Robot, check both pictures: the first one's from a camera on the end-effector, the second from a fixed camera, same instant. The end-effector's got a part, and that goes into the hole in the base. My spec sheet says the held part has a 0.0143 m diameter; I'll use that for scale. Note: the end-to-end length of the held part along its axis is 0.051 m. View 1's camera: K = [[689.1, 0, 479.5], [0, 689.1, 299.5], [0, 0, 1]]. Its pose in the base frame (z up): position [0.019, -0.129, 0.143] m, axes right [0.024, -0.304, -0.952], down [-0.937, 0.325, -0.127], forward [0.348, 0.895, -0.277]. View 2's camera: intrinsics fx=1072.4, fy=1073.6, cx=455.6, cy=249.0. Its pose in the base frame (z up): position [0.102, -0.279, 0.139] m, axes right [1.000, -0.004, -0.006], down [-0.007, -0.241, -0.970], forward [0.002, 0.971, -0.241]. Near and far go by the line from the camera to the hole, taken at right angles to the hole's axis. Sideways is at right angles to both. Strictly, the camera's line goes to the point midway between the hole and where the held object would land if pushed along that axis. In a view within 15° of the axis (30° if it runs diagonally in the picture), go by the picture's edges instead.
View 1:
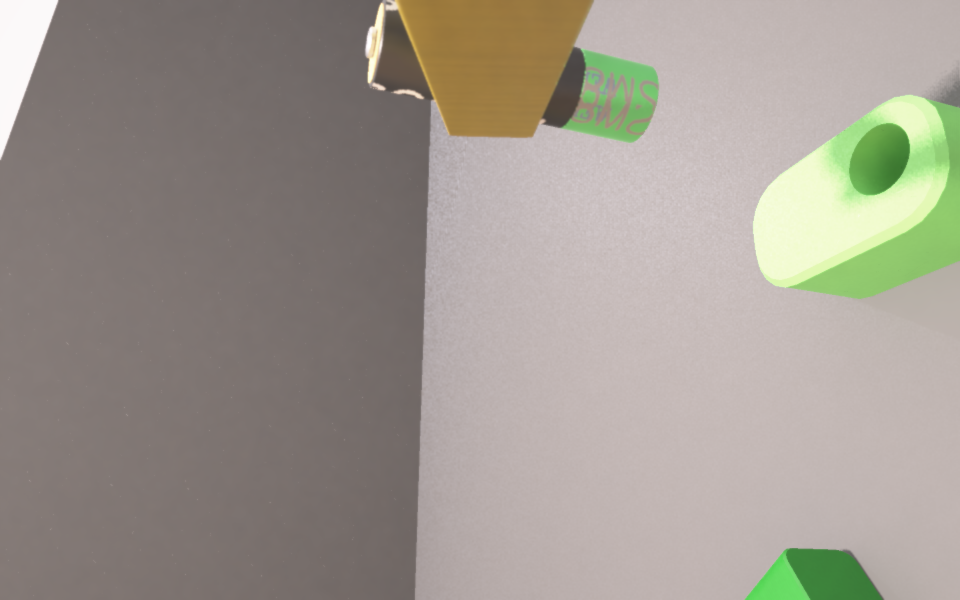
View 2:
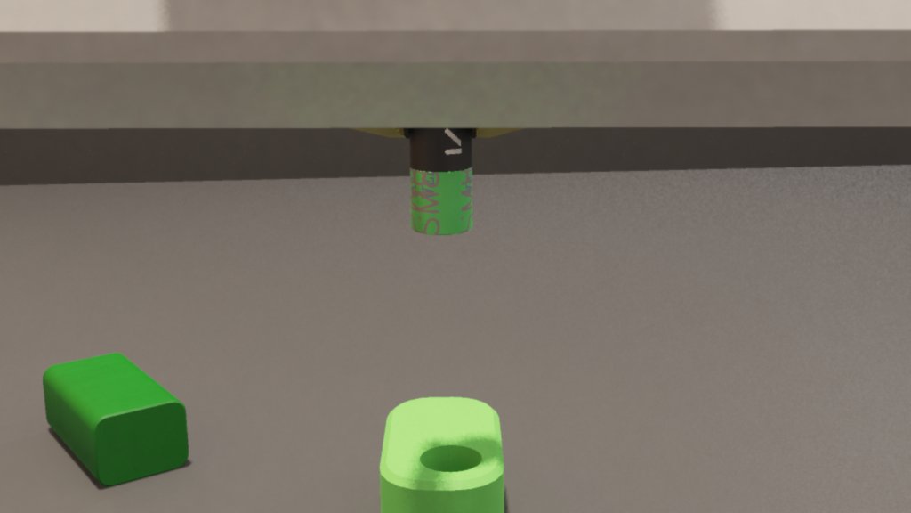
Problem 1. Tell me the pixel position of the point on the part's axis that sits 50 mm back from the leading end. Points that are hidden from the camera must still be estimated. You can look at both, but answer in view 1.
(375, 43)

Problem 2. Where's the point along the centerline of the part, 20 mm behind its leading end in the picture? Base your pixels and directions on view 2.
(440, 143)

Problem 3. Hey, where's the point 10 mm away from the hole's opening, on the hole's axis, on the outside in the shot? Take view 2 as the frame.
(450, 420)

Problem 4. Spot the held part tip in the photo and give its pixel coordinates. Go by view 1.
(639, 105)

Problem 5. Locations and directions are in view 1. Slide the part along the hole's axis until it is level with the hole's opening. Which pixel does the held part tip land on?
(886, 162)

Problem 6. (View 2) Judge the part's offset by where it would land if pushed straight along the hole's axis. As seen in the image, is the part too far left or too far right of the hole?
Too far left

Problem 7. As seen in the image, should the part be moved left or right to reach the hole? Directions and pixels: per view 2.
Right

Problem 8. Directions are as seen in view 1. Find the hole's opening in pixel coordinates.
(878, 159)

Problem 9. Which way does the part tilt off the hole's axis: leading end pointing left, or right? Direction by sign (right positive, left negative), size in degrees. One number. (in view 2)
0

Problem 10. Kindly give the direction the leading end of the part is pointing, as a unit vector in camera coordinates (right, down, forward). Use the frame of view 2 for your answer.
[0.01, 0.97, 0.24]

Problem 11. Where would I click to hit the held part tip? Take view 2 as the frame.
(441, 228)

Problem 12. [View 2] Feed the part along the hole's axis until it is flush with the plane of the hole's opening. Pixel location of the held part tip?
(443, 461)

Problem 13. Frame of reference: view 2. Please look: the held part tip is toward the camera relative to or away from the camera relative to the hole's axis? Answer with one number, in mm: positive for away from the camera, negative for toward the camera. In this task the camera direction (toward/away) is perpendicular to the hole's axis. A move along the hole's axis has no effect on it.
-1.9

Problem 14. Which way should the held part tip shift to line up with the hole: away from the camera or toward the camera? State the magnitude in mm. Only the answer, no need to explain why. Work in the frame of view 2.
away, 1.9 mm

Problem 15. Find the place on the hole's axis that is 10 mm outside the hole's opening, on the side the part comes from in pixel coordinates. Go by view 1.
(840, 150)

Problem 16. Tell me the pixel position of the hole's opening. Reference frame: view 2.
(450, 458)
